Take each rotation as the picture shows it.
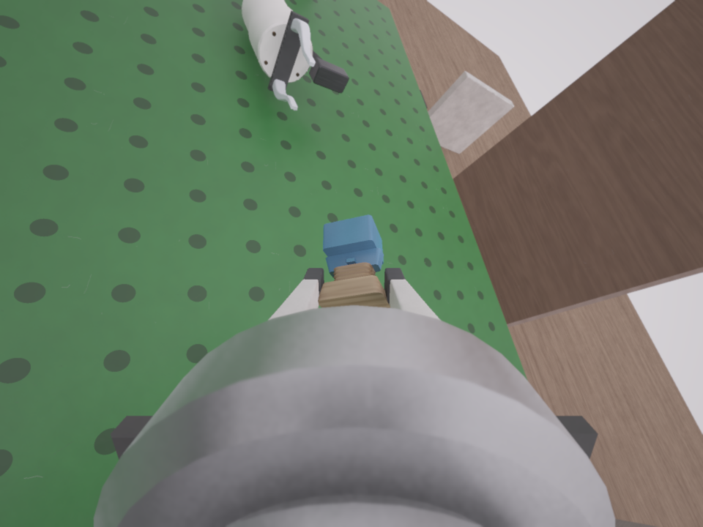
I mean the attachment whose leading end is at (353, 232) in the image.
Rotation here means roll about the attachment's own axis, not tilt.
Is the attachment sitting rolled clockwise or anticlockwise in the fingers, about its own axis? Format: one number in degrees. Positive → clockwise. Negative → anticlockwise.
-17
